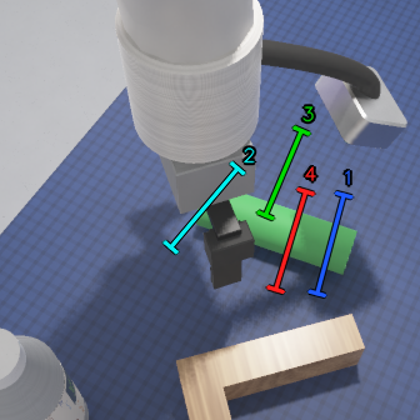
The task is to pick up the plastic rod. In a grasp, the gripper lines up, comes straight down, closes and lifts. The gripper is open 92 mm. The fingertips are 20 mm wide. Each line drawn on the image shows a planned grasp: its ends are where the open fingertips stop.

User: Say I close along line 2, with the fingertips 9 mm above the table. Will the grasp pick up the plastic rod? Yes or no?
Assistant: Yes
